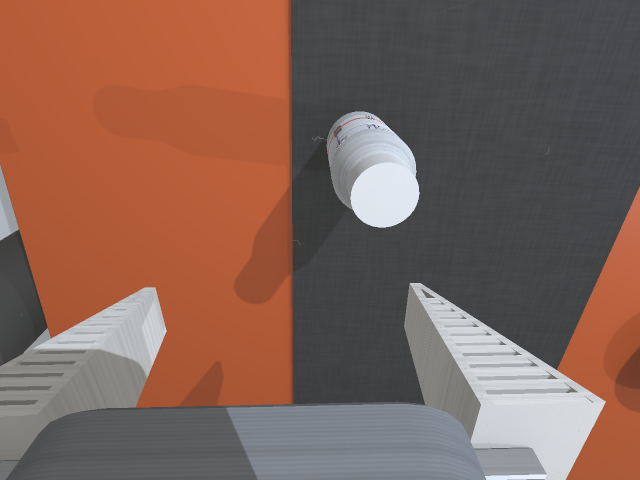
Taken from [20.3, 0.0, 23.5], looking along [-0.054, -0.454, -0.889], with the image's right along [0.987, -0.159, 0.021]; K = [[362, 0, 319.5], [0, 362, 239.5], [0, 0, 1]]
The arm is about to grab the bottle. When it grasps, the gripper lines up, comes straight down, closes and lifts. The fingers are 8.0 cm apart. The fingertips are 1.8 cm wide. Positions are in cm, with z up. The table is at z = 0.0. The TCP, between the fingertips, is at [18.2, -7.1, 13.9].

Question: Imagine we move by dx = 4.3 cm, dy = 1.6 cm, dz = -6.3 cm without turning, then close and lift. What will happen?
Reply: It's held firmly, and lifts cleanly.

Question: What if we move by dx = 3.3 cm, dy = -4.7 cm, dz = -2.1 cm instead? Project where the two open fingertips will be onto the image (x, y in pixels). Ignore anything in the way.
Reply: [291, 353] and [476, 349]

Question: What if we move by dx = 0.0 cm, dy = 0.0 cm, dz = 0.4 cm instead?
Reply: [156, 317] and [409, 313]
